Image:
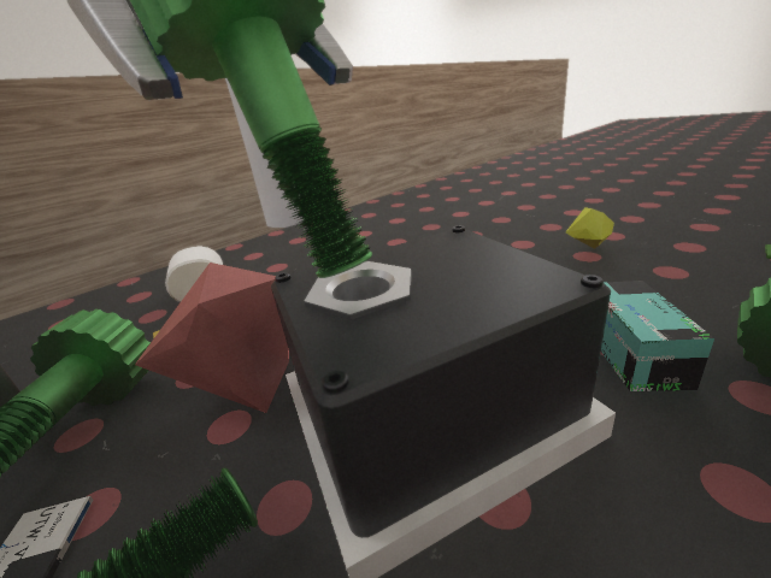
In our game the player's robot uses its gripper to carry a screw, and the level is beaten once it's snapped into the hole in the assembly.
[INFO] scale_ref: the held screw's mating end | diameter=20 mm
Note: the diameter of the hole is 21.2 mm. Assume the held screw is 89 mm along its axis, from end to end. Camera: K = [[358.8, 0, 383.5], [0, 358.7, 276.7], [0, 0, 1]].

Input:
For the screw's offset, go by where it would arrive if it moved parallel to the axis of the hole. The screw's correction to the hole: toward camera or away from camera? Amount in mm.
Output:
Away from camera, 9.4 mm.
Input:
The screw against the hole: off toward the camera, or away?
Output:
toward the camera
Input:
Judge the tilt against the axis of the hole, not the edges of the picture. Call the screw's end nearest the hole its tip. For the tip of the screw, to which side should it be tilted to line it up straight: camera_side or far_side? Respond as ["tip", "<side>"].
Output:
["tip", "far_side"]
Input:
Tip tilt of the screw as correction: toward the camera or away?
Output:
As correction, the tip should be tilted 14° away from the camera.
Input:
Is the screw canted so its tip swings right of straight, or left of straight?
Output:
Right
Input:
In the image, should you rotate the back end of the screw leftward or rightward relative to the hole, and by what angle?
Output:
Rightward, 13°
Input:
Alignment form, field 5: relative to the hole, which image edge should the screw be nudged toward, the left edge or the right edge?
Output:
Right edge
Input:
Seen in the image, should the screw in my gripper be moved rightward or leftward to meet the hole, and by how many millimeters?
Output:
Rightward, 3.9 mm
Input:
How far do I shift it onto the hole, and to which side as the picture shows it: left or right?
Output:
3.9 mm to the right
